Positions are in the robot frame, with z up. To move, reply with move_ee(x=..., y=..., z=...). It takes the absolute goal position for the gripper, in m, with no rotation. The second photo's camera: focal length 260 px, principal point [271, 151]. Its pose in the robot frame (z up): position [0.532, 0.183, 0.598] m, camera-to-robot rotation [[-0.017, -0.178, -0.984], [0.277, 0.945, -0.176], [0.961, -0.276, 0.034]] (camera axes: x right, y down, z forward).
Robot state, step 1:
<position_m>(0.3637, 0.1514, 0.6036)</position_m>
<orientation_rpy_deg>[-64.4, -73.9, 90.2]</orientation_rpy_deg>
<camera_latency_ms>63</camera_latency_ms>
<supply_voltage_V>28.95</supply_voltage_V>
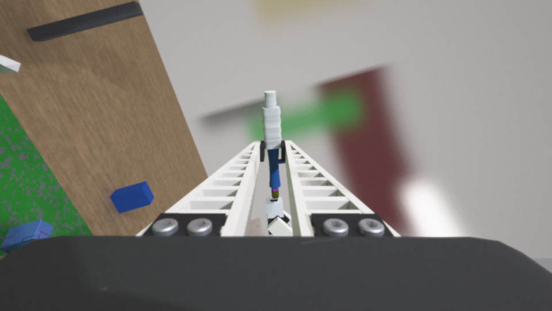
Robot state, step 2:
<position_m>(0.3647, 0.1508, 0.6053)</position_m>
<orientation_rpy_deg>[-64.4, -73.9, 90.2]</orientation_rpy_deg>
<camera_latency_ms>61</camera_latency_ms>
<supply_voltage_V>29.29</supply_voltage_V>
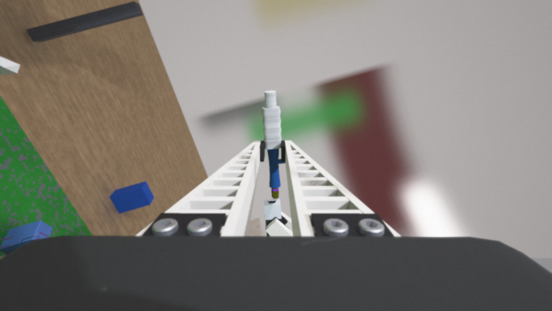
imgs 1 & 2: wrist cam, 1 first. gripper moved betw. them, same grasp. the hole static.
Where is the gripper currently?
(0.3647, 0.1508, 0.6053)

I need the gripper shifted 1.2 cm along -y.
move_ee(x=0.3647, y=0.1388, z=0.6053)

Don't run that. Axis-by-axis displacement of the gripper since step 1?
(0.0010, -0.0006, 0.0017)
